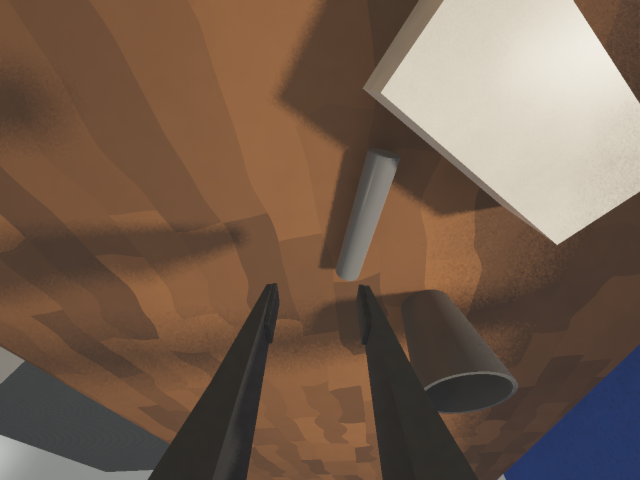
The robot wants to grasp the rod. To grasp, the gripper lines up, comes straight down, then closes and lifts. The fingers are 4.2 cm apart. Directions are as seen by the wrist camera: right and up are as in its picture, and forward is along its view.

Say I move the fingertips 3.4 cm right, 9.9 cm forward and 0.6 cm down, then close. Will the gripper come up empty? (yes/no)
yes
